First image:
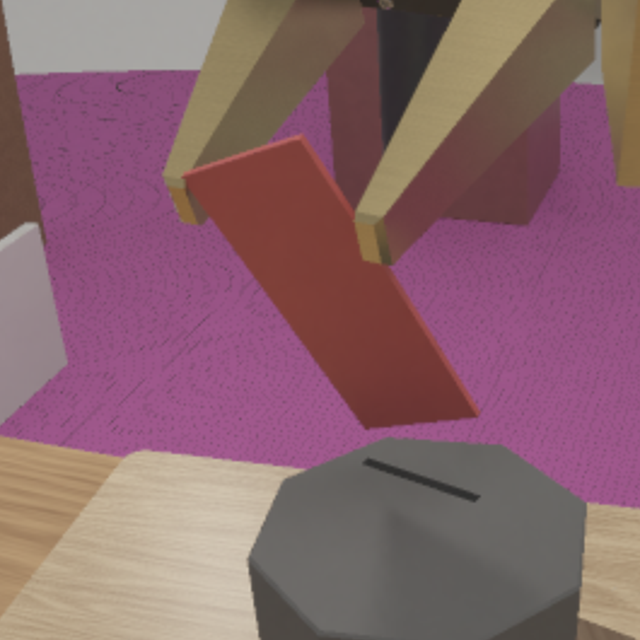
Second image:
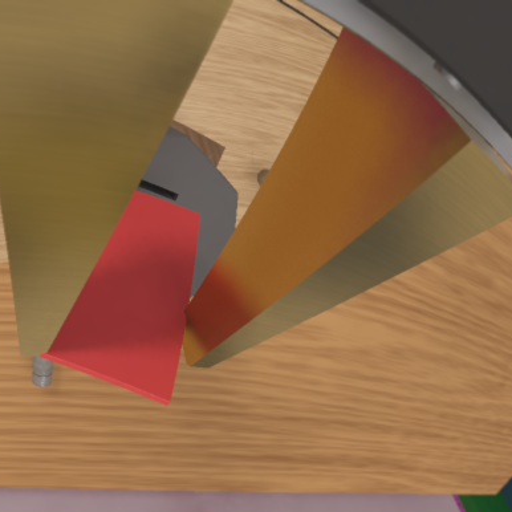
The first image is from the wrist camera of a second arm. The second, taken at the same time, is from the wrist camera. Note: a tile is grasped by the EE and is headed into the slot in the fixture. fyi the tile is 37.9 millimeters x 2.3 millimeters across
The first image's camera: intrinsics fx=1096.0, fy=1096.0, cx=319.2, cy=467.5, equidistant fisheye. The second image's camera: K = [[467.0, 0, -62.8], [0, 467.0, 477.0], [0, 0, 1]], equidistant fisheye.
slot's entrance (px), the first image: (419, 479)
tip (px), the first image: (421, 421)
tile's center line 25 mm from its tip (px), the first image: (379, 359)
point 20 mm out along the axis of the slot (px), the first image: (417, 422)
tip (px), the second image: (154, 199)
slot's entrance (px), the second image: (138, 182)
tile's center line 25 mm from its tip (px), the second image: (146, 232)
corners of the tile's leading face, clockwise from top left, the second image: (109, 181), (200, 213), (198, 218), (108, 186)
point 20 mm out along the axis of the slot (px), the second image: (151, 196)
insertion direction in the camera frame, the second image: [0.09, -0.79, 0.61]
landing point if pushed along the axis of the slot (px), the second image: (140, 184)
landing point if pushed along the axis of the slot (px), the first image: (423, 481)

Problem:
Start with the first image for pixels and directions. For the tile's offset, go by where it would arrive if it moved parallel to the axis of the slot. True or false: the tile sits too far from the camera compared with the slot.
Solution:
False

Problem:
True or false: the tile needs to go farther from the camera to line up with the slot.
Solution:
True

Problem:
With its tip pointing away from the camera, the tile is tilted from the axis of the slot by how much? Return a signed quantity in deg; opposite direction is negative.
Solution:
+8.8

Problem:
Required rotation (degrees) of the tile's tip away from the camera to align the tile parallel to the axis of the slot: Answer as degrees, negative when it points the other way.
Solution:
-8.8

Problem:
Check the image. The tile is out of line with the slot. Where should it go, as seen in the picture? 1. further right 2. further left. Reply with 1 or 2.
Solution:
2

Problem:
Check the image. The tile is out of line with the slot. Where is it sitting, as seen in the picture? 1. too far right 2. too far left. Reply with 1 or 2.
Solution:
1

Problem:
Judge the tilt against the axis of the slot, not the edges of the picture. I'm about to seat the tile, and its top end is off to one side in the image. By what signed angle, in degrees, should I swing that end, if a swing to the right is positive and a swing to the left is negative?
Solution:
25.3°

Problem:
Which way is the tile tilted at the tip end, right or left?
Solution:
Right

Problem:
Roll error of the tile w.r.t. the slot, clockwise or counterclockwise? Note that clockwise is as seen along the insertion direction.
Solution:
counterclockwise

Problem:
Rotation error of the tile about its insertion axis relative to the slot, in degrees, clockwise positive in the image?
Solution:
-9.6
